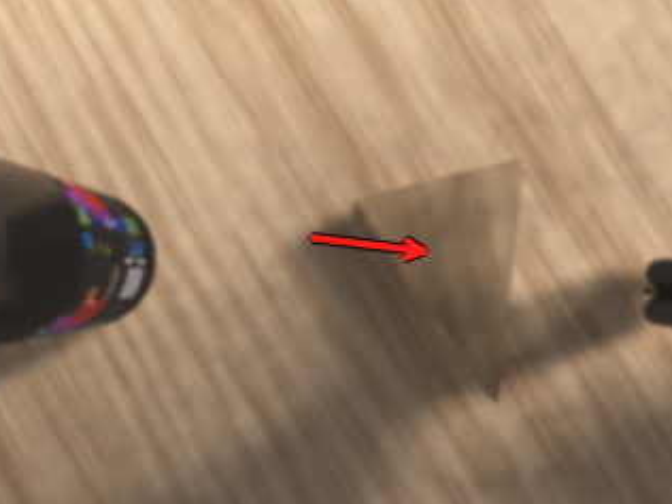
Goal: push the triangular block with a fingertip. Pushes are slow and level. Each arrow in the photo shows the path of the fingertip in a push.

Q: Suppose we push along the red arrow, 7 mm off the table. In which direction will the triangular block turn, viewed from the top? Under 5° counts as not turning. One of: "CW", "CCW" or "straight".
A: CW
